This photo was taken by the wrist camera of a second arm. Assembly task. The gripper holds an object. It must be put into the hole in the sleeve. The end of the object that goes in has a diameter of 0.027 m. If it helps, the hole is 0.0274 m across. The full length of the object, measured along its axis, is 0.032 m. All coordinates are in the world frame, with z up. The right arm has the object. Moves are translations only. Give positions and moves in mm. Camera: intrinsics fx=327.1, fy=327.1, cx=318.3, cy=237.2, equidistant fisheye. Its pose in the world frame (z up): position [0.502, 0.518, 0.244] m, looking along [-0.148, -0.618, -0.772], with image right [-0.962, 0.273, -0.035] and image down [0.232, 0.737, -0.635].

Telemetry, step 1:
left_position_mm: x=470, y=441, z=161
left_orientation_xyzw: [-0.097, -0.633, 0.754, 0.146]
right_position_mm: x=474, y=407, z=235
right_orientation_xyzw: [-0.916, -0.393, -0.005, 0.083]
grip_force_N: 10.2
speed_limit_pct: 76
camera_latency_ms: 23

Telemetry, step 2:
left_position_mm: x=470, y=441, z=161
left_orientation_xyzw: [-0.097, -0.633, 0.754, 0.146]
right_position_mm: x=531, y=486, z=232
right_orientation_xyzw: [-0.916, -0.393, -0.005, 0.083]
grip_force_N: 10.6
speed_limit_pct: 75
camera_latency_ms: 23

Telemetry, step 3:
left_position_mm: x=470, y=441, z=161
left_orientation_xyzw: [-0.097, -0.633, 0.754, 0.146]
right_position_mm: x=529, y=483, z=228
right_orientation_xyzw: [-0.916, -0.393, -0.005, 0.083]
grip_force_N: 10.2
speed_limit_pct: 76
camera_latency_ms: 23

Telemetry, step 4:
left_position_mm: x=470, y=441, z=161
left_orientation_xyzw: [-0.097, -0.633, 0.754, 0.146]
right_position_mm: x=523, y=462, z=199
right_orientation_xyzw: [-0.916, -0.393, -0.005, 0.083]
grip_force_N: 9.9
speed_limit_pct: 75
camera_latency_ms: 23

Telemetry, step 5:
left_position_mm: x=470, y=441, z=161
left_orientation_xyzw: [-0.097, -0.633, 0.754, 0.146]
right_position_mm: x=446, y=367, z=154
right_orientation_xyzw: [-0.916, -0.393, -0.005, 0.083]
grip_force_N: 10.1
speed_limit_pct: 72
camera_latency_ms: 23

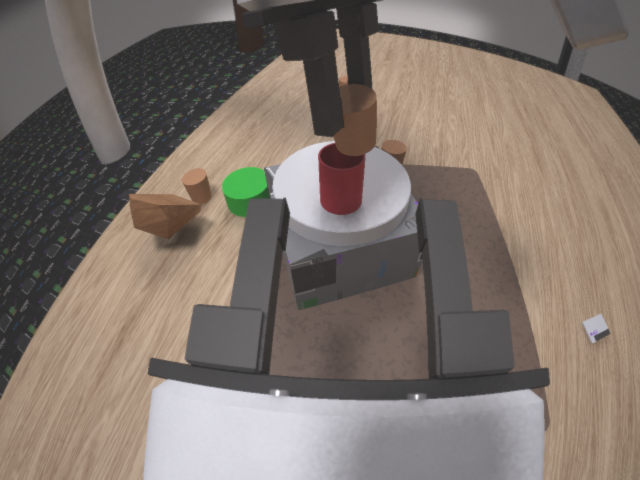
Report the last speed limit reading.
72%
